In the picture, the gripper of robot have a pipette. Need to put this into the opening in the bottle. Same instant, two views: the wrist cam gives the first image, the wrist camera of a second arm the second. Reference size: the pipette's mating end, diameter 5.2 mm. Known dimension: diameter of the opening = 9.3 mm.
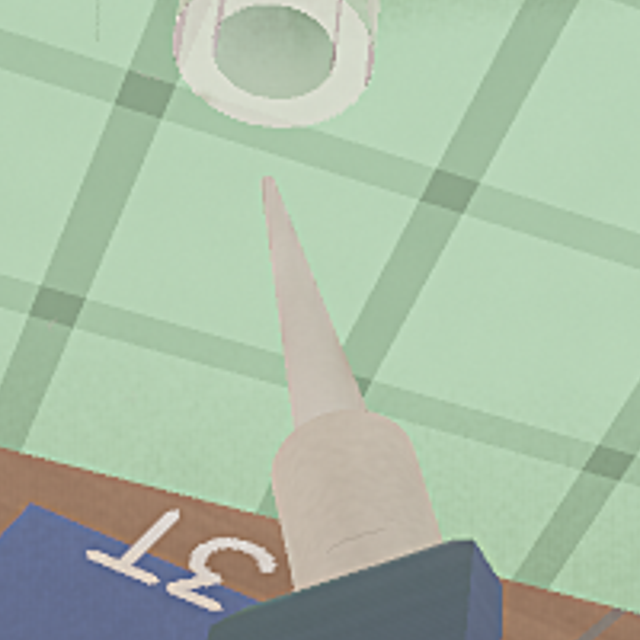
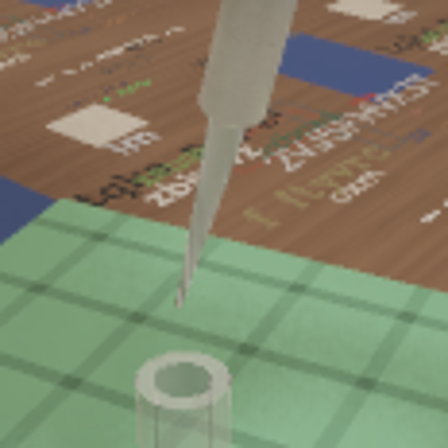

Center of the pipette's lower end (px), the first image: [267, 182]
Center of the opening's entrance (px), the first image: [273, 52]
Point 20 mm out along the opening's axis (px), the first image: [249, 228]
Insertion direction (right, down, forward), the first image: [-0.07, -0.70, 0.71]
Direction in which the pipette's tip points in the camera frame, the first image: [-0.30, -0.51, 0.81]
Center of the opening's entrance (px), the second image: [183, 379]
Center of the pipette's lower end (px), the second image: [178, 304]
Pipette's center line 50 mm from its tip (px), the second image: [252, 26]
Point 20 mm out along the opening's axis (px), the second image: [181, 271]
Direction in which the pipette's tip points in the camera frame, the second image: [-0.13, 0.74, 0.66]
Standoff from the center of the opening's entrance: 14.5 mm
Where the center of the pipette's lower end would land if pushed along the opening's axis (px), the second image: [180, 382]
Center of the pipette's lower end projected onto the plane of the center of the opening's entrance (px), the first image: [284, 56]
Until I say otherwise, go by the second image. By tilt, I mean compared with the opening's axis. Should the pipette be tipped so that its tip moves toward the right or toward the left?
Its tip should move toward the right.
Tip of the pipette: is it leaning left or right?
Left.
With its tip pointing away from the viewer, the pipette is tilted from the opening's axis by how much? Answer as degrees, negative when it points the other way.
+14
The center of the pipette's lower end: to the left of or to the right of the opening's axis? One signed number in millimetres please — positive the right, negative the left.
-0.5
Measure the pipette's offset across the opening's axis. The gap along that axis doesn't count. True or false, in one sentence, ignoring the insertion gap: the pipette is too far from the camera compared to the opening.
False, it is not too far from the camera.
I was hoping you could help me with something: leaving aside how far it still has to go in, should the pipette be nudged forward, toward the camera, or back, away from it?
back
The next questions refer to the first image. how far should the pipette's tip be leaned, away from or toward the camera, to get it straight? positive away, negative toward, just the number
-15°
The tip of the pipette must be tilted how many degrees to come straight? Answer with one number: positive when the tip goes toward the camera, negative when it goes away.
+15°
